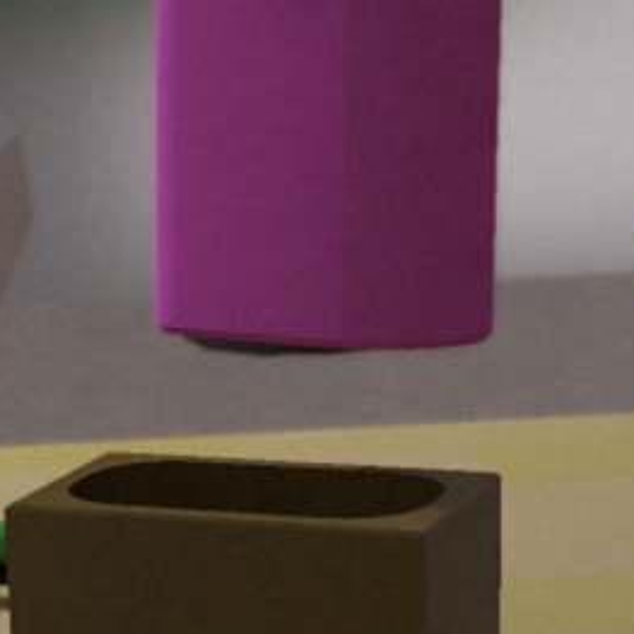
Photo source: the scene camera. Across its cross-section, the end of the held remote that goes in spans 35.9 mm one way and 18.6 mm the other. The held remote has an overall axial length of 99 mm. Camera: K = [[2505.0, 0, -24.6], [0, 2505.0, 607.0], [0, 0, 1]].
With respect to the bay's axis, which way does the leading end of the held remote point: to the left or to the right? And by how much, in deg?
2° left
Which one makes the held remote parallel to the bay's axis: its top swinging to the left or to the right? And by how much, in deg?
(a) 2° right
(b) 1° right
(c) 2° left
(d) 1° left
c
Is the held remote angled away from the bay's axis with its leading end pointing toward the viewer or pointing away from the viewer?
Toward
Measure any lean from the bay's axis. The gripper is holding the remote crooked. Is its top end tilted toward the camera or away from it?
away
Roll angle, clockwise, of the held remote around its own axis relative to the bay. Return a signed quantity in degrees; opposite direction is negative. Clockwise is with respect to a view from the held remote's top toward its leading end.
22
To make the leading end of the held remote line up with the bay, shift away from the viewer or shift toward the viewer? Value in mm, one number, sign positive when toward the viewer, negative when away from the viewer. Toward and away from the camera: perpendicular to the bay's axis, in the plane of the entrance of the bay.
9.0
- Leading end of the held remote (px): [318, 336]
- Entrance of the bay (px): [253, 488]
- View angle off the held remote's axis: 85°
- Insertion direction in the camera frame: [0.05, 0.96, 0.27]
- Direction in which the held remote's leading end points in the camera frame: [0.01, 0.98, 0.19]
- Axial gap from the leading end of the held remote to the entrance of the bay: 13.1 mm
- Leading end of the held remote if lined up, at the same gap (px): [250, 354]
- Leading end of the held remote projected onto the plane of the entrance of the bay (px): [320, 465]
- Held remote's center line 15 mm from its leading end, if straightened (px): [316, 183]
